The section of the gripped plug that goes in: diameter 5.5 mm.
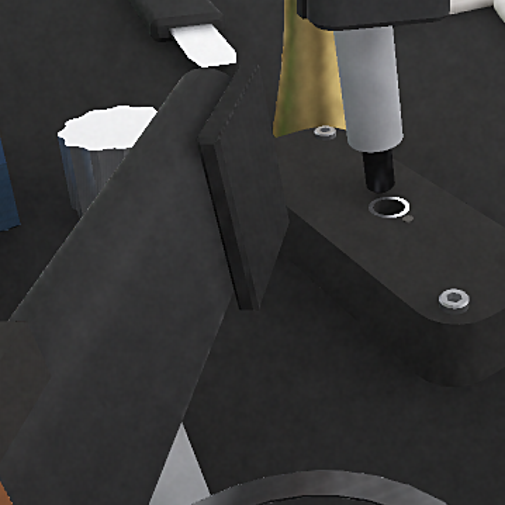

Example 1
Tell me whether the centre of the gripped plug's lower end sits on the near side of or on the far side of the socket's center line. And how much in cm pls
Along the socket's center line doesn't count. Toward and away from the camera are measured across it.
Far side, 0.6 cm

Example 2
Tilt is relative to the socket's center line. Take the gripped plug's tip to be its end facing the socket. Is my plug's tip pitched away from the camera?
Yes.

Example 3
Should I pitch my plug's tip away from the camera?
No.

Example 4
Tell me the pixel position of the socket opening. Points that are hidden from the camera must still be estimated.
x=389, y=207

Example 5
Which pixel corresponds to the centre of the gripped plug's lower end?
x=381, y=187

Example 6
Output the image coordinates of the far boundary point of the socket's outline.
x=389, y=199

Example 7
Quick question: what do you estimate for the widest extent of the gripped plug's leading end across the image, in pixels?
20 px

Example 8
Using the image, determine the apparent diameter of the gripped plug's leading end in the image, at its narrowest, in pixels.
11 px

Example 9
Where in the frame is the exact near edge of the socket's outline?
x=389, y=215

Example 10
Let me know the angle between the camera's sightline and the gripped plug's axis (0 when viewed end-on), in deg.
57°

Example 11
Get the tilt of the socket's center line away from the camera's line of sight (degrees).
59°

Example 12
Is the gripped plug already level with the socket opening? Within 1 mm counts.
Yes

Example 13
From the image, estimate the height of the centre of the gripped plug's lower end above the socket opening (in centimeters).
0.1 cm

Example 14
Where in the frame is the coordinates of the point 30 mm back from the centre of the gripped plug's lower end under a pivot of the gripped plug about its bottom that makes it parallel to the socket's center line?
x=380, y=38

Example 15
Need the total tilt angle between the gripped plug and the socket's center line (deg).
6°
